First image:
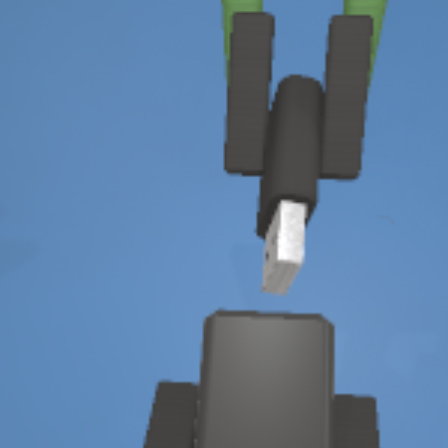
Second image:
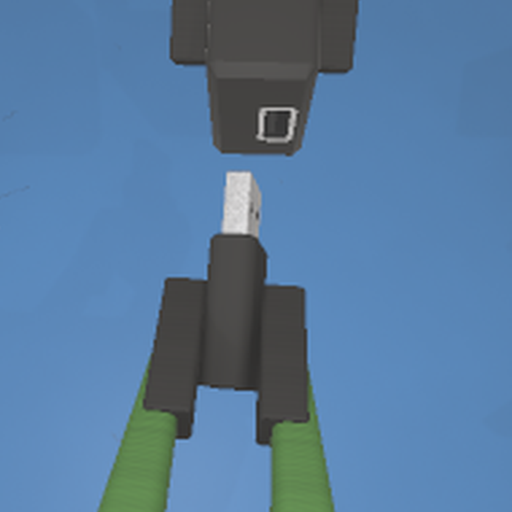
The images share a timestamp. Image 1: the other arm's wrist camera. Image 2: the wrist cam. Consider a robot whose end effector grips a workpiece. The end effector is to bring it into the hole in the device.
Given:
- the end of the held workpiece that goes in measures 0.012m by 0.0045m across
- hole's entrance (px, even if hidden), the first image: (244, 354)
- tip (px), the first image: (281, 278)
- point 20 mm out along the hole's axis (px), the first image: (249, 252)
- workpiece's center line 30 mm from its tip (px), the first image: (290, 140)
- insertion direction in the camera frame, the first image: [-0.07, 0.93, -0.37]
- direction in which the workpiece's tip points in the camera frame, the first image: [-0.10, 0.92, -0.38]
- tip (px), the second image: (244, 182)
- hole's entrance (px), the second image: (276, 125)
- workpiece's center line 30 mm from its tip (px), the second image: (233, 343)
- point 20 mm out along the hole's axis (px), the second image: (273, 223)
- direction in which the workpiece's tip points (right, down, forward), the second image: [0.08, -0.98, 0.21]
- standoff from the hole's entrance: 13.3 mm
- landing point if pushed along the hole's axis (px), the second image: (247, 116)
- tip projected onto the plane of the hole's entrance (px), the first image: (278, 349)

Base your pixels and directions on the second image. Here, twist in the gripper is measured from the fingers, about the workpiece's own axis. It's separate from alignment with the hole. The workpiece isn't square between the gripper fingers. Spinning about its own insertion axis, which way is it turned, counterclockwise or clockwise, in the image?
counterclockwise

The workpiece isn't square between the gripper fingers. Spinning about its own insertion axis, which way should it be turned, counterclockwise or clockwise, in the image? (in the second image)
clockwise

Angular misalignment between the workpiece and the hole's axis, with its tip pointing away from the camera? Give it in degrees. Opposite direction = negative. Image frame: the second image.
-1.2

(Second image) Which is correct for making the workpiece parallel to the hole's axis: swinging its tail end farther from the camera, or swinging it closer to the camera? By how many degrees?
closer, 1.2°

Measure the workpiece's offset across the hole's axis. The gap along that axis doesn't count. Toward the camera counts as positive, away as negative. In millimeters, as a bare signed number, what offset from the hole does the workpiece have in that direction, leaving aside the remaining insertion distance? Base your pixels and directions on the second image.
3.2

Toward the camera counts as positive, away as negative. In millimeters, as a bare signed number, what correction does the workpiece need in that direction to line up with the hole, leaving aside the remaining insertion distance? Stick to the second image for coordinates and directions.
-3.2

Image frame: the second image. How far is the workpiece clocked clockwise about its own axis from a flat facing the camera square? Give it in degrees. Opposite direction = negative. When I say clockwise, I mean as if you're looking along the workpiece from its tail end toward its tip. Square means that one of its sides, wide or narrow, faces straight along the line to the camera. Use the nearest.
-11.8

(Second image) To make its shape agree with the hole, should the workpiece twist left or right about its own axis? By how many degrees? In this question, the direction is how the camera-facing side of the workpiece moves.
right, 10.8°

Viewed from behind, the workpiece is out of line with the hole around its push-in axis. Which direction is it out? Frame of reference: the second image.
Counterclockwise

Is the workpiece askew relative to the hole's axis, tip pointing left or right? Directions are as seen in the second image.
right

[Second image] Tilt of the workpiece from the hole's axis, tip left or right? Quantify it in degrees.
right, 1.9°

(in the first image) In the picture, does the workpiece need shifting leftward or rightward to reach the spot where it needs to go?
It needs shifting leftward.

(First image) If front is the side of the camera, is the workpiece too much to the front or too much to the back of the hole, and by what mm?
Too much to the front, 3.0 mm.

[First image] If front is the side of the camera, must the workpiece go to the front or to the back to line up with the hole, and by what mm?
To the back, 3.0 mm.
